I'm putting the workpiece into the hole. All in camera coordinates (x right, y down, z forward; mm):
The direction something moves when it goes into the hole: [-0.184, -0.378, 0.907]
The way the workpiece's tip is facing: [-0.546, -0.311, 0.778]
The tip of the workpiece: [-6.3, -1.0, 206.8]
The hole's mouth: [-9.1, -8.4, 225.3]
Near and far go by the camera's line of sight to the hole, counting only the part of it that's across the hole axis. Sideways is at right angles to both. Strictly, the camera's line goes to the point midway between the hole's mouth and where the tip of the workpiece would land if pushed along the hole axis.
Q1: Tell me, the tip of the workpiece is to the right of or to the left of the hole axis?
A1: Left
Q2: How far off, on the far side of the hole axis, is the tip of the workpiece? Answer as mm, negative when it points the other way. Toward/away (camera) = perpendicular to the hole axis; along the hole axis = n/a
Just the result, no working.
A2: -1
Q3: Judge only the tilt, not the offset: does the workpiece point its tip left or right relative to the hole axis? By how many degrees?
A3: 21 degrees left
